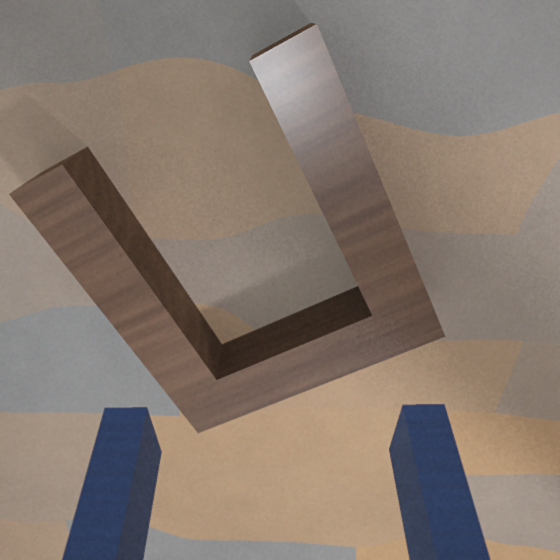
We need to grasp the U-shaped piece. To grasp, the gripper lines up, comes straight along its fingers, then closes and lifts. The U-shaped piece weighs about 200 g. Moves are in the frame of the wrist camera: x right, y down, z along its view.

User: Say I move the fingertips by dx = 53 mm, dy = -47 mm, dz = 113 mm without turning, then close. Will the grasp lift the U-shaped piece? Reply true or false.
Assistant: true

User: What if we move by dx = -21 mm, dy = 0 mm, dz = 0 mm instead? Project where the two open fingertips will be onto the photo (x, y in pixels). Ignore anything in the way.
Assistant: (66, 430) and (306, 427)

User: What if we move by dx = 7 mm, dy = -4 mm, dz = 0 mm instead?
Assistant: (185, 412) and (426, 410)

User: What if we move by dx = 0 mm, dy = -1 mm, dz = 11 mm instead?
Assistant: (165, 412) and (385, 410)
